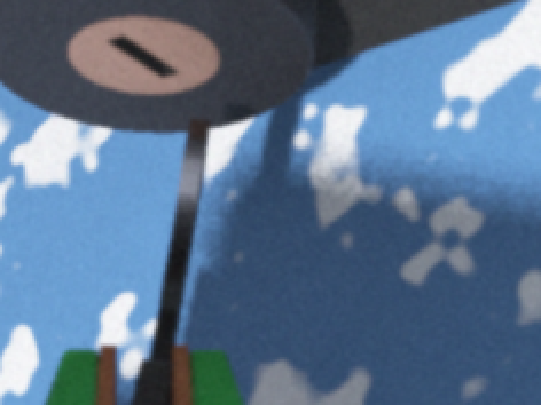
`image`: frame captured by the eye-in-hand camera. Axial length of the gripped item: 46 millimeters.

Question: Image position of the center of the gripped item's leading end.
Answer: [200, 124]
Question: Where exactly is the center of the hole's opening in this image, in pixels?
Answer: [143, 56]
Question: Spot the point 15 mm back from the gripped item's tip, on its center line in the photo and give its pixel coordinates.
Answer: [175, 276]
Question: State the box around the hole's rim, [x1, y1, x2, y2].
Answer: [105, 34, 180, 78]
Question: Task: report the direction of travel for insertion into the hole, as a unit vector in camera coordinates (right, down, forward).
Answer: [0.08, -0.95, 0.31]
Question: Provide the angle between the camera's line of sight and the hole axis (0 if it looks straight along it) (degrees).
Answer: 61
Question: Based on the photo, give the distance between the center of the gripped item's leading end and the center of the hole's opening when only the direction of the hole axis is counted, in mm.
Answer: 6.2
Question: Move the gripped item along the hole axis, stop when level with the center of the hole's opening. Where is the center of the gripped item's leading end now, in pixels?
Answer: [204, 65]
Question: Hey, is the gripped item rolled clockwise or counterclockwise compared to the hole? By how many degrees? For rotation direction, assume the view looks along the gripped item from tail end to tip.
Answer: 40° clockwise
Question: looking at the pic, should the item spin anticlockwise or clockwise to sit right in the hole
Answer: anticlockwise
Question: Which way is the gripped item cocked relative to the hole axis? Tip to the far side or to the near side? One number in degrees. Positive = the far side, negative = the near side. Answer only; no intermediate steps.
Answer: -4
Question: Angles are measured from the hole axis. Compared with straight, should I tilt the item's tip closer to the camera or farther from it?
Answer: Farther from the camera.
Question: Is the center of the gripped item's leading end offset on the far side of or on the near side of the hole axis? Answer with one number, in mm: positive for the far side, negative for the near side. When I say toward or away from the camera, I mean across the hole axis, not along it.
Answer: 0.9
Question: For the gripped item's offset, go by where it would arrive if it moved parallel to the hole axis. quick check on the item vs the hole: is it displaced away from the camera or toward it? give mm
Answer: away from the camera, 0.9 mm
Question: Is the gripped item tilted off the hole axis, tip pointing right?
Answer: yes
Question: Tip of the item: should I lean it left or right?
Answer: Left.
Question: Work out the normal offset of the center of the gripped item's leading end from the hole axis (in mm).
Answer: 5.8
